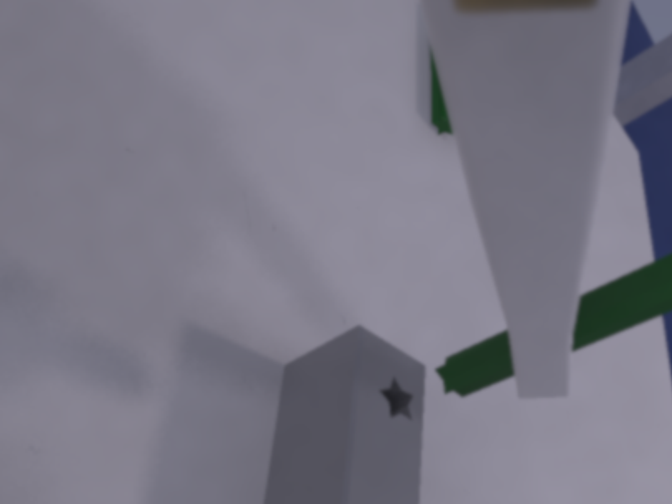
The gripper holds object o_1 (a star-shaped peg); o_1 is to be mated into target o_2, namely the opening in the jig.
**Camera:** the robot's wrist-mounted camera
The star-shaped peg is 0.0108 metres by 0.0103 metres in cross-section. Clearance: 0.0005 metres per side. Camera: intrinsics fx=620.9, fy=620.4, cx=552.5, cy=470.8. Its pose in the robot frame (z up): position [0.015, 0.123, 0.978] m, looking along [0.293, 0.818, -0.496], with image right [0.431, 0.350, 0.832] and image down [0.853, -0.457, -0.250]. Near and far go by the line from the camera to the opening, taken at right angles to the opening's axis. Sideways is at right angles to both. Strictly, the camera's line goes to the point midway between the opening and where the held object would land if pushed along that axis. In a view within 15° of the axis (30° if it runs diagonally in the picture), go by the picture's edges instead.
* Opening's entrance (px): (398, 400)
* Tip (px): (449, 379)
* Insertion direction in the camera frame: [-0.83, 0.25, 0.50]
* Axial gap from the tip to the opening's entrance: 20.0 mm
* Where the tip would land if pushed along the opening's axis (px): (392, 403)
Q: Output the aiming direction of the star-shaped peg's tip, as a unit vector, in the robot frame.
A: [0.00, 0.00, -1.00]
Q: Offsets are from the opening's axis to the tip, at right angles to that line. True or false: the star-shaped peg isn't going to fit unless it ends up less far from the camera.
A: False
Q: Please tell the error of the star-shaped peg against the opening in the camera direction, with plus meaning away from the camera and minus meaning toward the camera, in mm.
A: -2.5 mm
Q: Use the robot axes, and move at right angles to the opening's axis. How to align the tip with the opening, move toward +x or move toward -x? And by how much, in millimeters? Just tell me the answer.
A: 0.0 mm
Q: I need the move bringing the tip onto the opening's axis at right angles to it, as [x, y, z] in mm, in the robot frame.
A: [0.0, 2.5, 0.0]
